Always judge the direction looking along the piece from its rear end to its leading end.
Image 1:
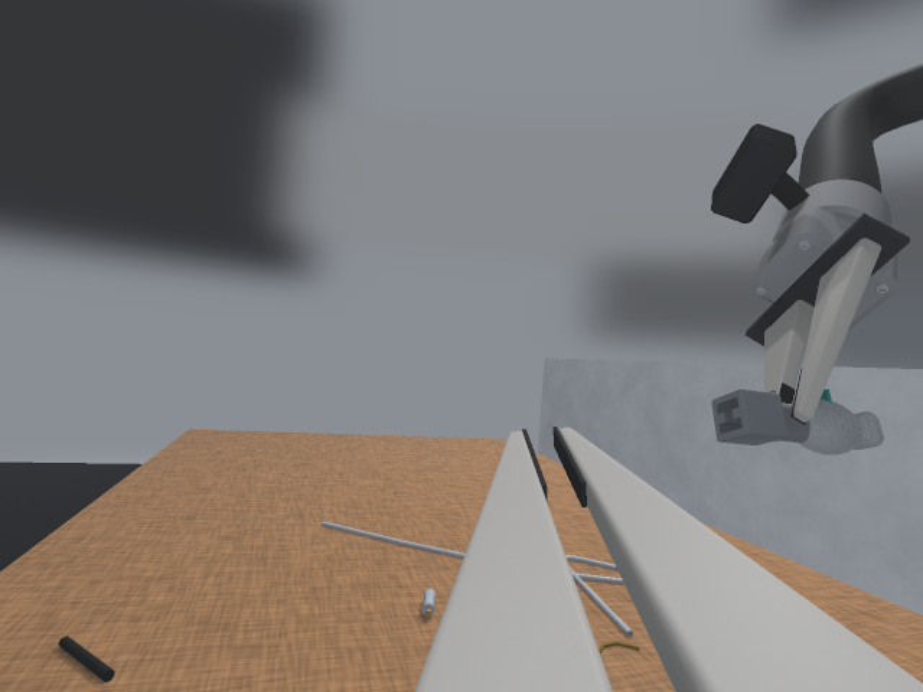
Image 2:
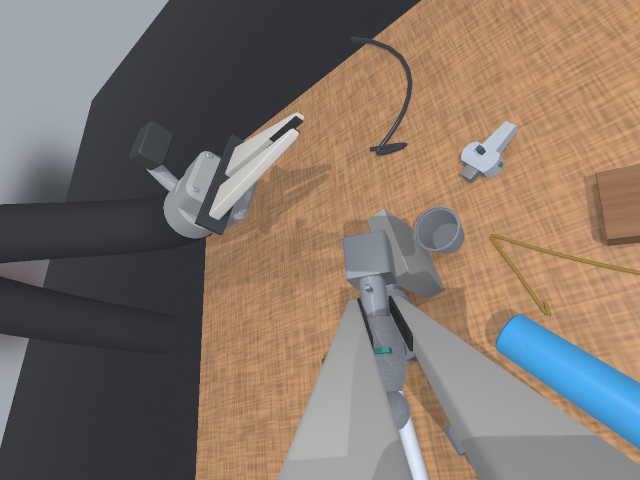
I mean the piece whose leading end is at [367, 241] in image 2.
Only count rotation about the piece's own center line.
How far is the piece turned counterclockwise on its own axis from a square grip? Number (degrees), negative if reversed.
18
